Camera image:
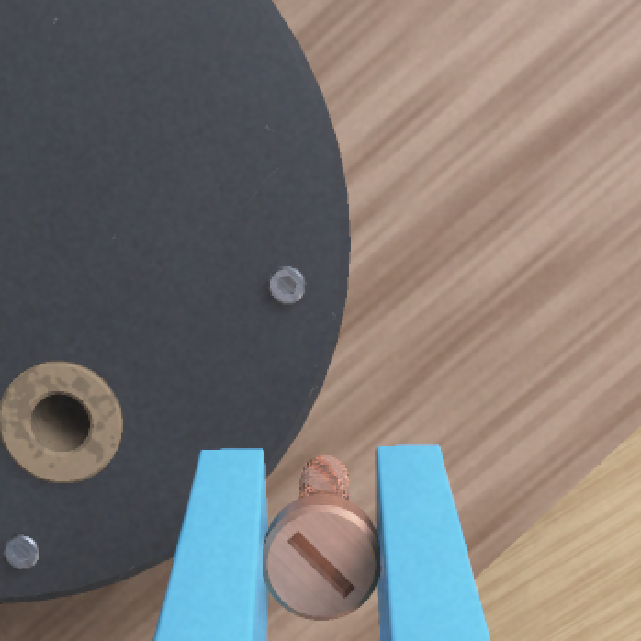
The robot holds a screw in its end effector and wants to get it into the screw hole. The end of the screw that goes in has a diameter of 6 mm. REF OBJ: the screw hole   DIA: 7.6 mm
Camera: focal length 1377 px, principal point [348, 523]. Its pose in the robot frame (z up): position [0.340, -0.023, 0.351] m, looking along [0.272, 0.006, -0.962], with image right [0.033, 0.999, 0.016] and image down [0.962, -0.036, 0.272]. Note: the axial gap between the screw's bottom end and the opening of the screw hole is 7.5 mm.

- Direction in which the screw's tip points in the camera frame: [-0.01, -0.23, 0.97]
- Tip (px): [324, 477]
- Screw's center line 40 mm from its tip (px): [321, 559]

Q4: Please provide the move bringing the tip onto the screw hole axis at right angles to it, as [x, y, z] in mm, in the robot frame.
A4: [-6.4, -33.7, 0.0]

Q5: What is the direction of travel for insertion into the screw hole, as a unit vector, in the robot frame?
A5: [0.00, 0.00, -1.00]

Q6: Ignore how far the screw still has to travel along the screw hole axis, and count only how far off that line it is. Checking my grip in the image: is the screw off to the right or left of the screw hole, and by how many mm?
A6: Right, 33.9 mm
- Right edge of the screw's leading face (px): [348, 477]

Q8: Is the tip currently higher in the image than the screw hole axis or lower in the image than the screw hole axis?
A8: Lower

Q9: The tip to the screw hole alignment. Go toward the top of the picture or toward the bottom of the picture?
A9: Up
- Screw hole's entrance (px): [59, 424]
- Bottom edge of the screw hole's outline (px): [61, 453]
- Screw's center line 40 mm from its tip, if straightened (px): [324, 577]
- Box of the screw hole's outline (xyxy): [29, 395, 89, 452]

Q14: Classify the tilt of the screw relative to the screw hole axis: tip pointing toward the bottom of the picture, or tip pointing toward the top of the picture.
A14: Down

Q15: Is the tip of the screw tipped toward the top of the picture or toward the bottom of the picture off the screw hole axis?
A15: Down
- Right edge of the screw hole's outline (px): [89, 424]
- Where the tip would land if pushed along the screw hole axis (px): [324, 463]

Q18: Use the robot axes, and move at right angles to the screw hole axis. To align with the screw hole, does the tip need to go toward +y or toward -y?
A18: -y

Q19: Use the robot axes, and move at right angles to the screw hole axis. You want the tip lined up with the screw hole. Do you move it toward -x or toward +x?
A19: -x
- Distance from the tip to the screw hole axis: 34.3 mm
